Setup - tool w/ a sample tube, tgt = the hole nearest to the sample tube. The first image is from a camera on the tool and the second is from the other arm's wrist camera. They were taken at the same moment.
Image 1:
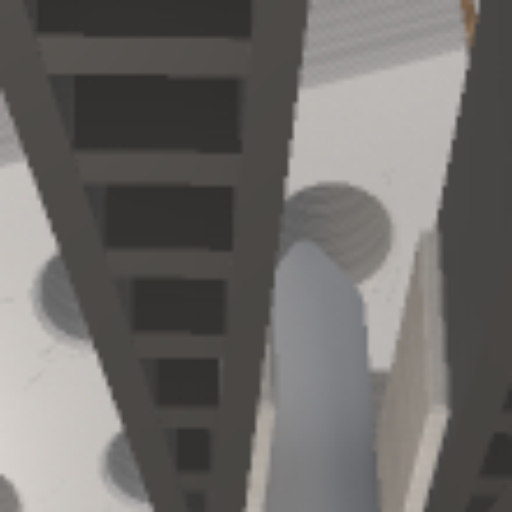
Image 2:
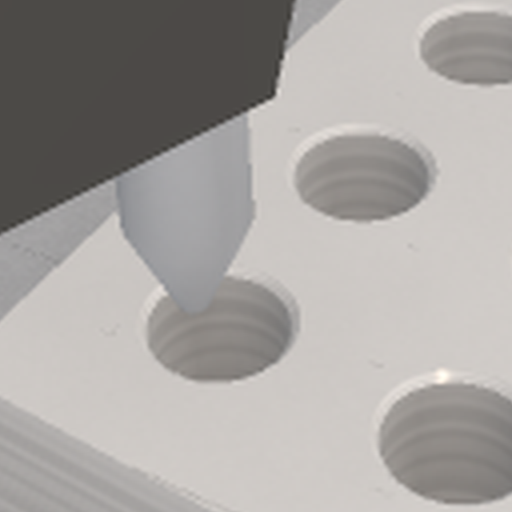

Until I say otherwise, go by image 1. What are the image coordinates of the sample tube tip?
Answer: [304, 252]
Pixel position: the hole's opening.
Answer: [328, 243]
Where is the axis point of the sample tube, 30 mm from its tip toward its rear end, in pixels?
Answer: [313, 461]
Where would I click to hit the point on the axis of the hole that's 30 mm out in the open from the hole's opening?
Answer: [344, 444]
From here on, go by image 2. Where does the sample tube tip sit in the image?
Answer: [193, 301]
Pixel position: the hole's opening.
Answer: [218, 321]
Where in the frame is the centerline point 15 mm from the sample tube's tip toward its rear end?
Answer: [182, 166]
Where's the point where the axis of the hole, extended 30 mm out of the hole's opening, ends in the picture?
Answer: [197, 49]
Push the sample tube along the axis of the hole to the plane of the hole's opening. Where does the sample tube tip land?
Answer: [199, 365]
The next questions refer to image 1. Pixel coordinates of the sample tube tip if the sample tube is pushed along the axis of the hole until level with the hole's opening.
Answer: [301, 204]
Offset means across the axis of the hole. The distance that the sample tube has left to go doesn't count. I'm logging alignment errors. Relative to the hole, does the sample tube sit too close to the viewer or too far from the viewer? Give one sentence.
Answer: It sits too close to the viewer.
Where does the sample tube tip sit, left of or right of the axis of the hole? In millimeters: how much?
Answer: Left, 2.4 mm
